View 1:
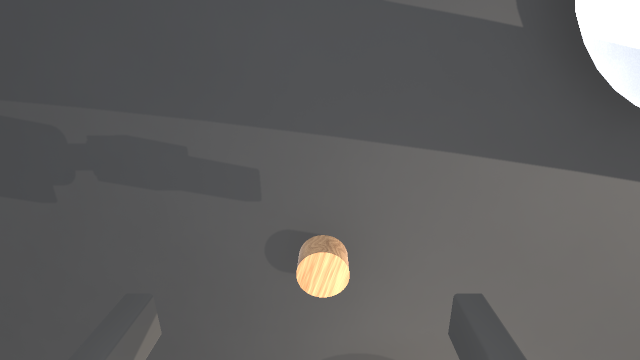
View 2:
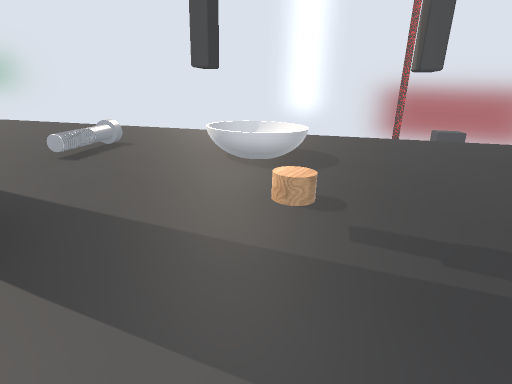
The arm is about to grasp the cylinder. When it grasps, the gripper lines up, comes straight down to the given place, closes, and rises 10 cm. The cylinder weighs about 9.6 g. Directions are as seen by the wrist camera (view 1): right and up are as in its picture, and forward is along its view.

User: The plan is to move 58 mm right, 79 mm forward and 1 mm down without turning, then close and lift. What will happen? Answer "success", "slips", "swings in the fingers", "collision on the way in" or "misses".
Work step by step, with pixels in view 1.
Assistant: Open fingertips: (314, 263) and (492, 263)
Their height above the table: 11 mm
Way in: a finger hits the cylinder at (297, 280).
Answer: collision on the way in

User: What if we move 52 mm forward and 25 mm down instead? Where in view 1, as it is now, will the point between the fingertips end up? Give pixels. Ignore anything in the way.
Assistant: (307, 320)

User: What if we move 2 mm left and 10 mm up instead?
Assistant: (296, 288)

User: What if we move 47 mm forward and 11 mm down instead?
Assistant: (307, 297)

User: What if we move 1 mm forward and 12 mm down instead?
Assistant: (302, 344)

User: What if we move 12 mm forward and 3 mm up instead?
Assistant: (304, 294)

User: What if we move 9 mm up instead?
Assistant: (302, 290)
